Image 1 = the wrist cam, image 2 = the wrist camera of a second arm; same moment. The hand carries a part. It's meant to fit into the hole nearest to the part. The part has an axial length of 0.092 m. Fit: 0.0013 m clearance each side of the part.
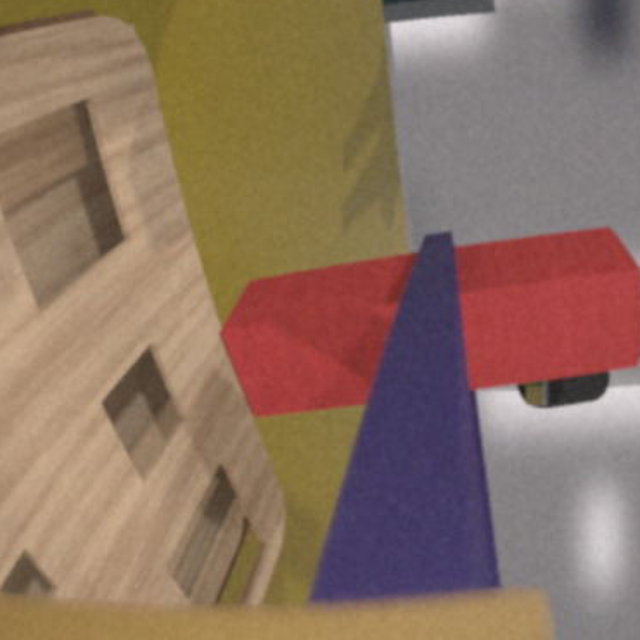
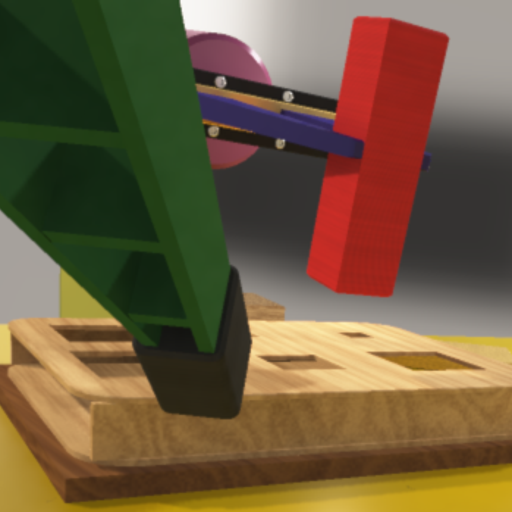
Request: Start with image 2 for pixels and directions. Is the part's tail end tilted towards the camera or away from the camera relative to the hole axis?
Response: towards

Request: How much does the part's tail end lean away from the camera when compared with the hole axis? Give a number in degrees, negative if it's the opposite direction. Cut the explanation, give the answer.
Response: -5.5

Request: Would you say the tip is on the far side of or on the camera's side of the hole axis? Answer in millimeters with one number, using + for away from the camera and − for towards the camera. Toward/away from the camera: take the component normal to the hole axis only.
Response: -2.8

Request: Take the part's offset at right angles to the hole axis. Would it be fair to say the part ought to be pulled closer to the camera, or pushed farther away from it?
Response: pushed

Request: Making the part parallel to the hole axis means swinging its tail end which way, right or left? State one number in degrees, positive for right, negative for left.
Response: -6.0

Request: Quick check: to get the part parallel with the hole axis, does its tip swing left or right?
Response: right
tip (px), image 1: [247, 347]
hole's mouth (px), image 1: [147, 411]
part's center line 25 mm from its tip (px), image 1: [343, 333]
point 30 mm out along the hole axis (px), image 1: [242, 414]
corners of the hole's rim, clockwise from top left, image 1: [153, 340], [186, 419], [144, 484], [100, 402]
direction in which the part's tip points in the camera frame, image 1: [-0.99, 0.14, 0.03]
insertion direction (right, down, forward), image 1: [-0.99, 0.03, 0.12]
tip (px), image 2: [348, 287]
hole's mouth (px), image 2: [300, 362]
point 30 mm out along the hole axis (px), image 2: [306, 285]
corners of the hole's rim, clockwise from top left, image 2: [254, 355], [314, 354], [347, 369], [284, 370]
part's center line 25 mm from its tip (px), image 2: [361, 221]
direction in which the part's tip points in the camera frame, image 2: [-0.20, 0.91, 0.35]
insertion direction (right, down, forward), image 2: [-0.10, 0.96, 0.27]
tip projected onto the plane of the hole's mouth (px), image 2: [340, 367]
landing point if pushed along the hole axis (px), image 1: [148, 350]
